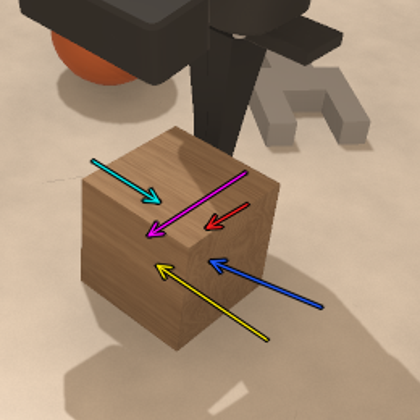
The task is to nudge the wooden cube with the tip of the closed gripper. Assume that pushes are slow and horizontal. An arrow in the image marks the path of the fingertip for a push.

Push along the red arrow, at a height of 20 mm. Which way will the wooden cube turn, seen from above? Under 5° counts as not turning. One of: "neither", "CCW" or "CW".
neither
